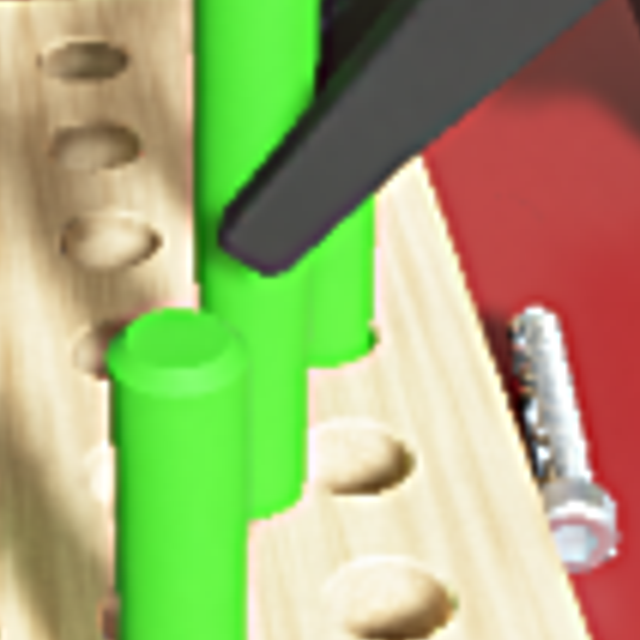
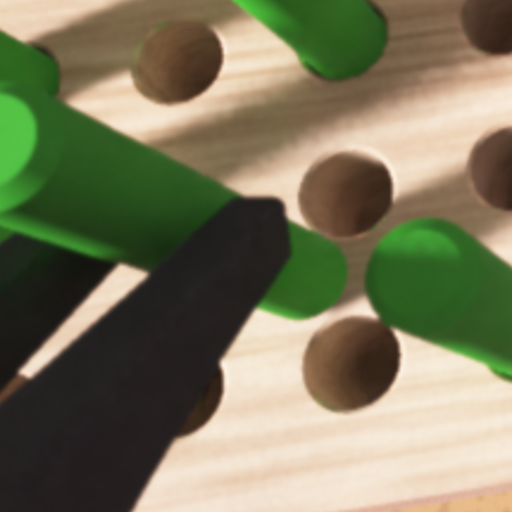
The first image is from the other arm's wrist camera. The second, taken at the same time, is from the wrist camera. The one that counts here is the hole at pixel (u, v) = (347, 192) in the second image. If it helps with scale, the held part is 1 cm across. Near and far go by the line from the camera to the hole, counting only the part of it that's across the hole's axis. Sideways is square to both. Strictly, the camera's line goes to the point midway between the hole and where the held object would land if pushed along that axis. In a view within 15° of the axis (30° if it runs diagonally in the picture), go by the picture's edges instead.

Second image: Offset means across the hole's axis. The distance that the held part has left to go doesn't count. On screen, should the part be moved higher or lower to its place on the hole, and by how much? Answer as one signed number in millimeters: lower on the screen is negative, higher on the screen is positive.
+10.7 mm
